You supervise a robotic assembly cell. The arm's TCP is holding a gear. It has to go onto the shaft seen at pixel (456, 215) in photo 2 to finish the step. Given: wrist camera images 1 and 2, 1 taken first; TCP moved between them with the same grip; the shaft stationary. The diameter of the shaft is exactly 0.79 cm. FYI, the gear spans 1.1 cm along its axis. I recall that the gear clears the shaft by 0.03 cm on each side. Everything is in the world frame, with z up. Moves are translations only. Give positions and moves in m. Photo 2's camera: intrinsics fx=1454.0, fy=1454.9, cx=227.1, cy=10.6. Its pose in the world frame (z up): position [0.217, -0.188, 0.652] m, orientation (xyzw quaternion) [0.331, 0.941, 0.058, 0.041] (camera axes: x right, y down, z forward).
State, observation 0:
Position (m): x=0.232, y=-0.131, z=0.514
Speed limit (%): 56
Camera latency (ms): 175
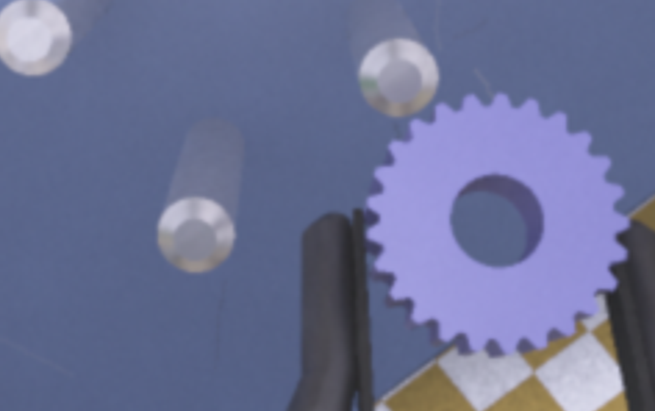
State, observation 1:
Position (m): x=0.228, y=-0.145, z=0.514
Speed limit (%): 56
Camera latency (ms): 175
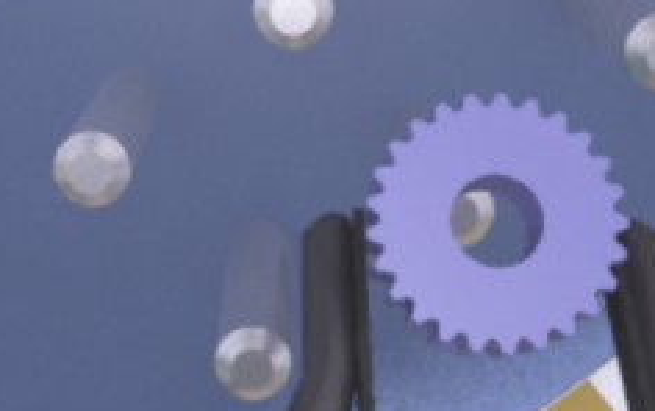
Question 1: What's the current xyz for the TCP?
x=0.228, y=-0.145, z=0.514
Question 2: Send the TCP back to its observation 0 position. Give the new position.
x=0.232, y=-0.131, z=0.514
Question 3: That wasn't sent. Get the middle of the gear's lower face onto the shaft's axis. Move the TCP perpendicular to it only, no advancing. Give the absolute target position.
x=0.229, y=-0.146, z=0.514
